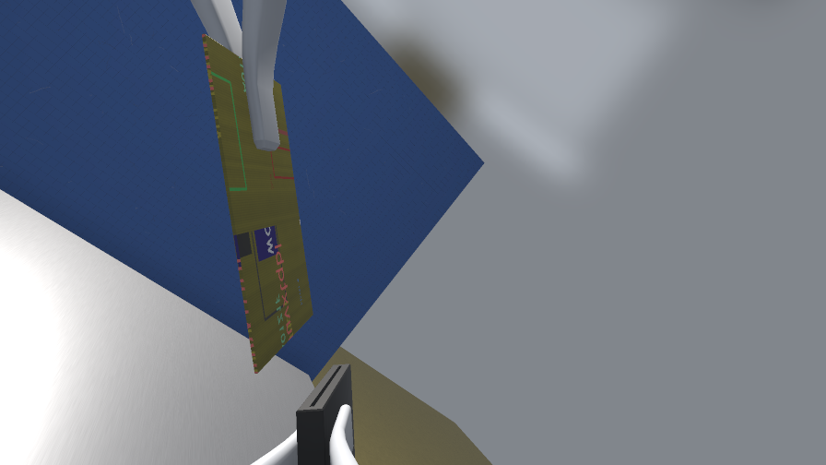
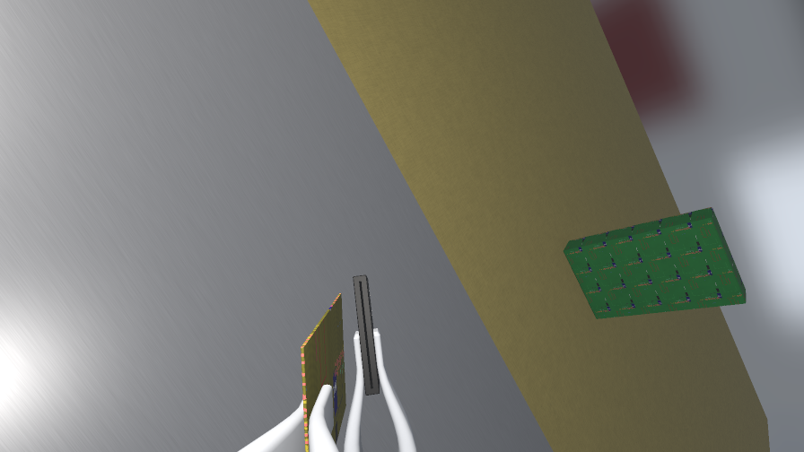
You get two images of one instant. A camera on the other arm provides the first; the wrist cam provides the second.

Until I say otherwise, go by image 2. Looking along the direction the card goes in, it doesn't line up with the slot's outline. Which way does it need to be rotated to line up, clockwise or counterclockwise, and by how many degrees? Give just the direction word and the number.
counterclockwise 5
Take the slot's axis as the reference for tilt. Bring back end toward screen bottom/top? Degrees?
Toward screen top, 11°
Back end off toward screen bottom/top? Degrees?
Toward screen bottom, 11°
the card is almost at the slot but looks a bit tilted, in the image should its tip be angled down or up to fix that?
its tip should be angled down.
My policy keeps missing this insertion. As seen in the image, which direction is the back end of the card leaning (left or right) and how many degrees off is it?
Left, 2 degrees
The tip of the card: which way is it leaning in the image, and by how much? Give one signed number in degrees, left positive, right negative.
-2°
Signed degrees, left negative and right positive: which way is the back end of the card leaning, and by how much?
-2°
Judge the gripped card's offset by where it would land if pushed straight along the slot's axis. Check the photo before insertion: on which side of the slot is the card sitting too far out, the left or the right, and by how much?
The left, 10.4 mm
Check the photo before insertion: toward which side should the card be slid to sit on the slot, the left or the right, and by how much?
The right, 10.4 mm
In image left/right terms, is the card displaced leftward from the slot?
Yes
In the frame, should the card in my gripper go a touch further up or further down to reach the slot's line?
up
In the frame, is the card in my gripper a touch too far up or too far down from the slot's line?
down
